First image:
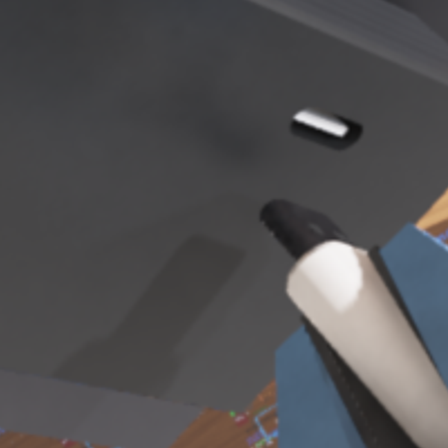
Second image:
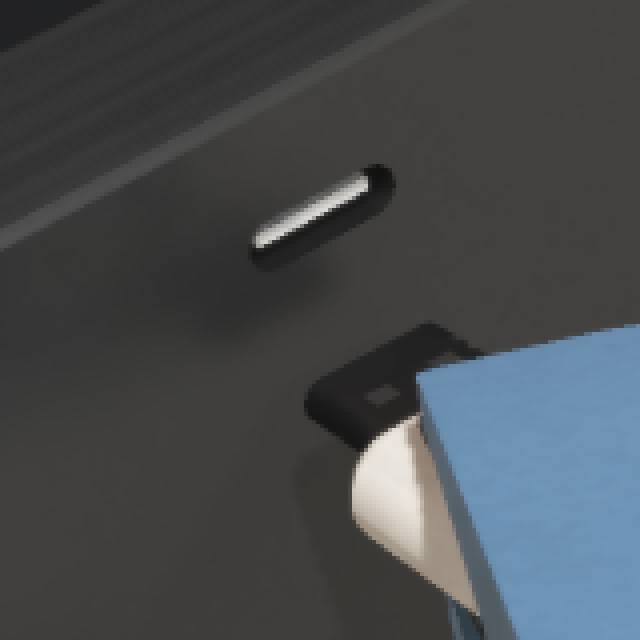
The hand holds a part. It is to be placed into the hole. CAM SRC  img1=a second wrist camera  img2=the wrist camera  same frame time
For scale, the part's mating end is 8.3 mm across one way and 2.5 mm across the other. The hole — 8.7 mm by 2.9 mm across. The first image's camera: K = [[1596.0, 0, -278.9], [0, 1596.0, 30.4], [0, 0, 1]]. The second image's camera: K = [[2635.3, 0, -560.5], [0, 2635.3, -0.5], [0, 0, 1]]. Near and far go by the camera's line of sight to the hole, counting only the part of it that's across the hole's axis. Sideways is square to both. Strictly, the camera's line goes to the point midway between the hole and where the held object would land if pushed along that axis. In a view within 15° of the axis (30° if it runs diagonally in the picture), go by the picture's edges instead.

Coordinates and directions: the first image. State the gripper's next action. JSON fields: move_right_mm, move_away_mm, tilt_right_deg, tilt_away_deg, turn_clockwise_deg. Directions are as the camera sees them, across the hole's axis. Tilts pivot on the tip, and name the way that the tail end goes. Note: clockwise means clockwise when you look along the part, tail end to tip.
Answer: {"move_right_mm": 6.6, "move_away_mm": -0.4, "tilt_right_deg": 0, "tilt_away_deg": 0, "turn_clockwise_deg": -2}
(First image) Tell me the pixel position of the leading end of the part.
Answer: (292, 216)
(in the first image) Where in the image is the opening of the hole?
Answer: (327, 129)
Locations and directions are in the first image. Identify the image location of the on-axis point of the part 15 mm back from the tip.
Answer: (418, 355)
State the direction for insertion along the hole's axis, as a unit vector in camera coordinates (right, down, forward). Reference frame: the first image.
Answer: [-0.34, -0.58, 0.74]
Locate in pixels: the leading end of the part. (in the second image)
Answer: (371, 369)
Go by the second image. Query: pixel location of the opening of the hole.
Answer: (322, 218)
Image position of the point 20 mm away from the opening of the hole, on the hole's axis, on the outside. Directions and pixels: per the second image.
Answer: (628, 397)
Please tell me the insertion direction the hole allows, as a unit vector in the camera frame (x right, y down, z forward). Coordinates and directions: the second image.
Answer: [-0.35, -0.30, 0.89]
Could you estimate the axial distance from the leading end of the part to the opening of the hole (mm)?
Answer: 4 mm
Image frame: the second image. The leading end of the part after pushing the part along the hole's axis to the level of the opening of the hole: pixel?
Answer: (321, 337)
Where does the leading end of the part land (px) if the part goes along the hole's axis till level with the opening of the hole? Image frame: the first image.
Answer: (264, 185)
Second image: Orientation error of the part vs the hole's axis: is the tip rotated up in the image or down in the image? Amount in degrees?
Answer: 0 degrees
